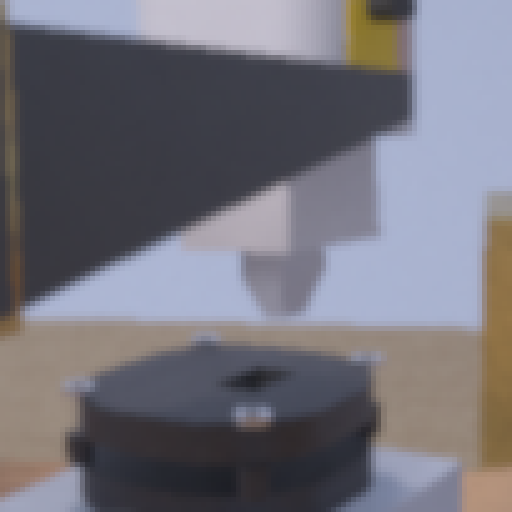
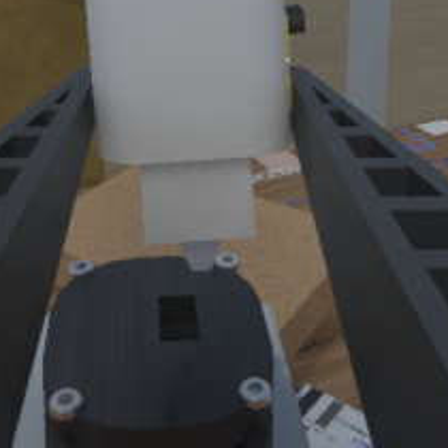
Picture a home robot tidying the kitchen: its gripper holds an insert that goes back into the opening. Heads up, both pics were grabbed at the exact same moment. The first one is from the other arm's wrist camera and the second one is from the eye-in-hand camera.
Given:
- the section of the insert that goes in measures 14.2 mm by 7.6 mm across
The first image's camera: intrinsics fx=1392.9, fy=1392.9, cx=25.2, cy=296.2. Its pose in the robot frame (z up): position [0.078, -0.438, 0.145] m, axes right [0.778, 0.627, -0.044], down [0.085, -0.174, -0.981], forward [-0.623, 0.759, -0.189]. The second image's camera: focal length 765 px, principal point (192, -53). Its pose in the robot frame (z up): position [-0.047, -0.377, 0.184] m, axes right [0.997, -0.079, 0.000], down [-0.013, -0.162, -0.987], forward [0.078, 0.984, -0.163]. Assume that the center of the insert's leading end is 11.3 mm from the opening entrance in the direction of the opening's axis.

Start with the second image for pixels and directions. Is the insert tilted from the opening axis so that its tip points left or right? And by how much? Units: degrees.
right, 3 deg
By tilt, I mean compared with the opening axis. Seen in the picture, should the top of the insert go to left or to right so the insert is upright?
right
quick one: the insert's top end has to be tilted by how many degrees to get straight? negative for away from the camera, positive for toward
+3°
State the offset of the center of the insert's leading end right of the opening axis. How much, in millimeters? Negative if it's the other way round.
5
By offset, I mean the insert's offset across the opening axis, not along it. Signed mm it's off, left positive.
-5 mm
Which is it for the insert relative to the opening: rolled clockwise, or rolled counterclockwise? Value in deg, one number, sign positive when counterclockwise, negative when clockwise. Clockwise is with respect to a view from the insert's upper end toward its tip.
-3
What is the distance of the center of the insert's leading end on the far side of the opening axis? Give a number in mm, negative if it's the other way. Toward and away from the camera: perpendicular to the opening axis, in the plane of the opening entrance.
2
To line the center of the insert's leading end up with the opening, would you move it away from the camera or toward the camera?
toward
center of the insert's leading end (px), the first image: (284, 315)
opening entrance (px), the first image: (256, 378)
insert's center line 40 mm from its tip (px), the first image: (277, 73)
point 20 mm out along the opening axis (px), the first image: (255, 263)
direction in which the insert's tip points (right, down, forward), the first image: [0.05, 0.99, 0.11]
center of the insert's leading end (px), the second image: (201, 261)
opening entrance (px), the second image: (178, 317)
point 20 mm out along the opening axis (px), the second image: (178, 226)
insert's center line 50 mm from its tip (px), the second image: (186, 20)
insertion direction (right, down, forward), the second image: [0.00, 0.99, 0.16]
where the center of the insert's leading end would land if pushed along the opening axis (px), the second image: (201, 312)
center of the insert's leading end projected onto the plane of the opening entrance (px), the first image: (285, 380)
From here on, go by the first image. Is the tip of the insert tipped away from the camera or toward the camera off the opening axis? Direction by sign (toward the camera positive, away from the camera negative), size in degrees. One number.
4
